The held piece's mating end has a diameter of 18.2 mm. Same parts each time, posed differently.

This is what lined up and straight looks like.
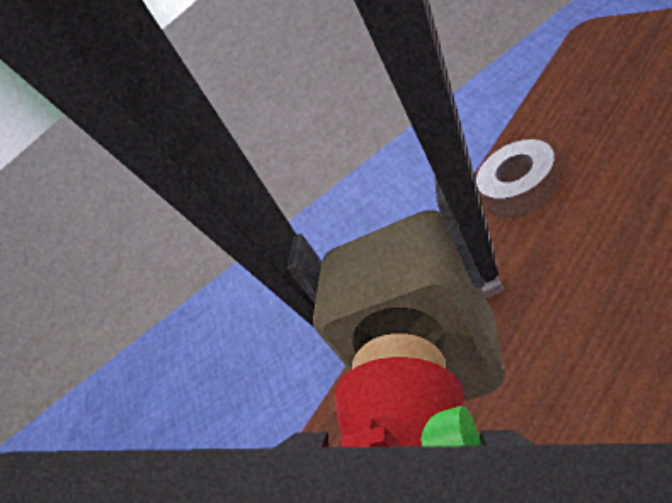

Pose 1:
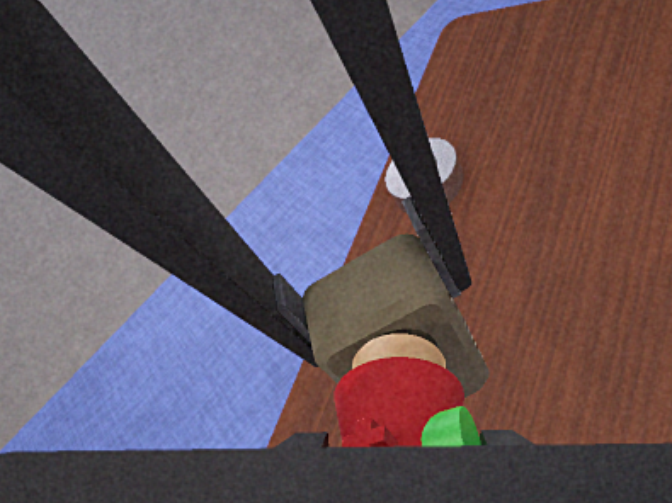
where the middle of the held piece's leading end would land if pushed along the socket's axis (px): (389,338)

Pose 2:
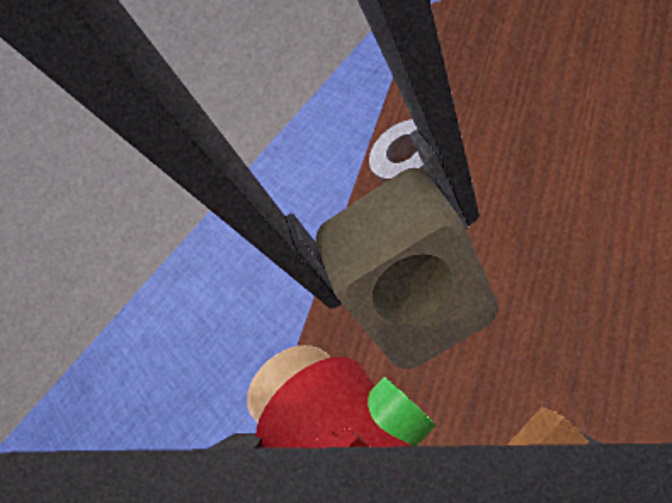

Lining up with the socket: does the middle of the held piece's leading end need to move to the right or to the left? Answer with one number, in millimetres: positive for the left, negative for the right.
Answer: -31
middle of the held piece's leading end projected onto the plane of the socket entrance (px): (274,322)

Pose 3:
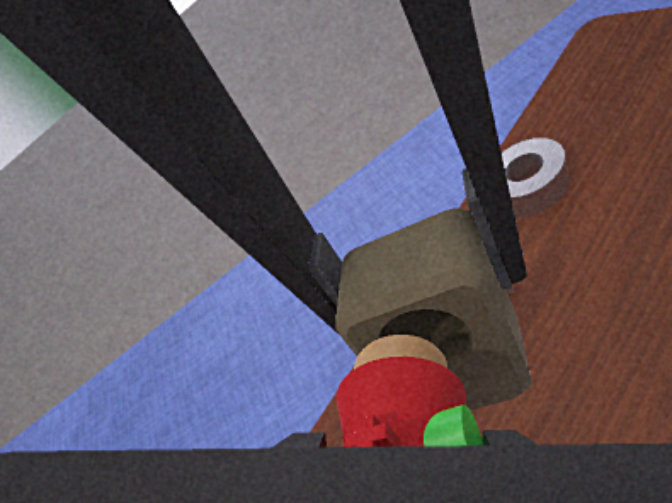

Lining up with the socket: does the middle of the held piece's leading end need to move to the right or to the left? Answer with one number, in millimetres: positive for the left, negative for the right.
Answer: -5
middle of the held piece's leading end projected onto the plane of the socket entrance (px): (400,354)

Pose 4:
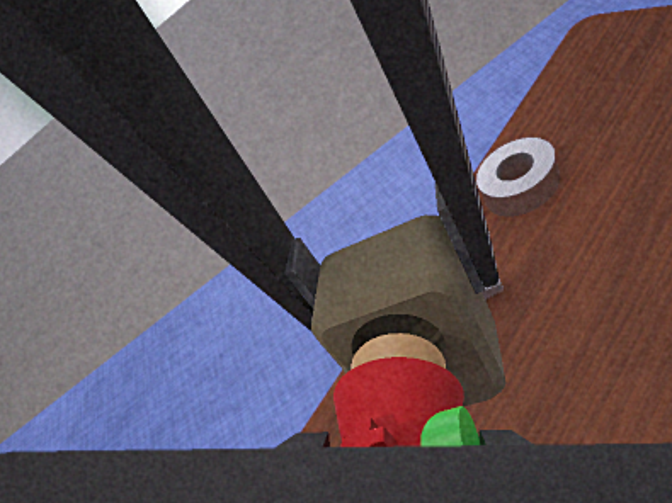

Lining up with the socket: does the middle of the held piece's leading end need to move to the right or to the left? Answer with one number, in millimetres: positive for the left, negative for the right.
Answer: 0
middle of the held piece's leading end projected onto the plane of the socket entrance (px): (398,348)

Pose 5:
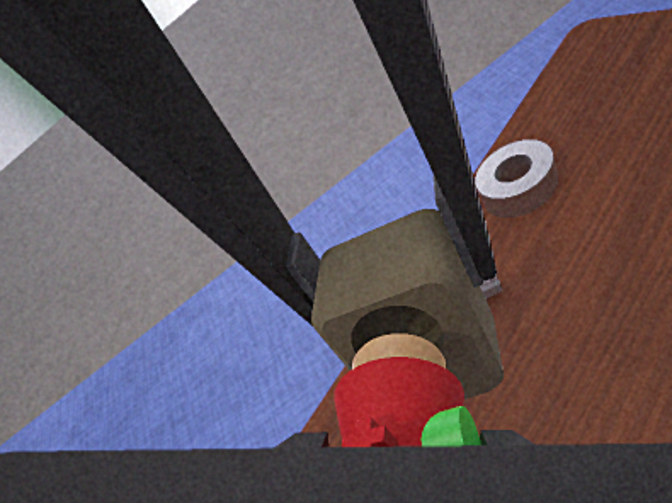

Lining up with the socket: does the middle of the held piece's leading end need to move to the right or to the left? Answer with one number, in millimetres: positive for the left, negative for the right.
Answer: 0
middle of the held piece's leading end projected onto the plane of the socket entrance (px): (398,341)

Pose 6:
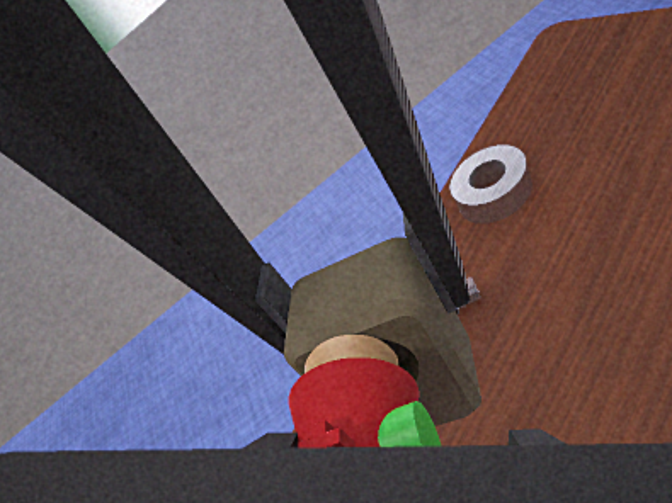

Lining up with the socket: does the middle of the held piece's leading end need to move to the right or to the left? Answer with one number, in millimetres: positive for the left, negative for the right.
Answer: -4
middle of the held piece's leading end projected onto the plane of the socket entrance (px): (352,363)

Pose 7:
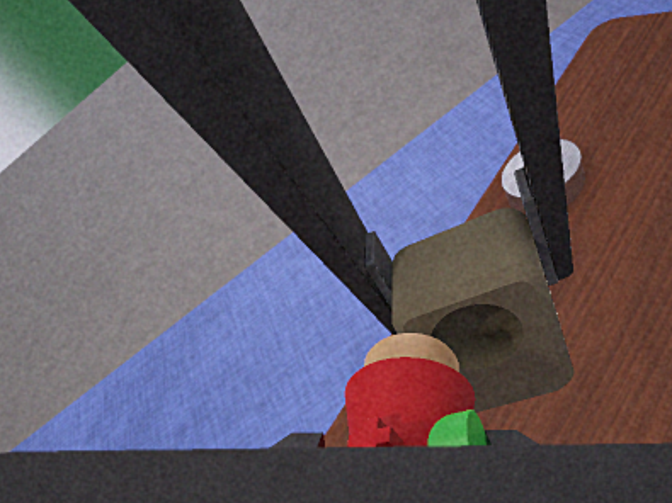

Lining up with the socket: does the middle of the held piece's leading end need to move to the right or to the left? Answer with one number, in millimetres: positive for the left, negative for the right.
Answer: -13
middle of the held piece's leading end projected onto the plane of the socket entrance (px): (410,337)
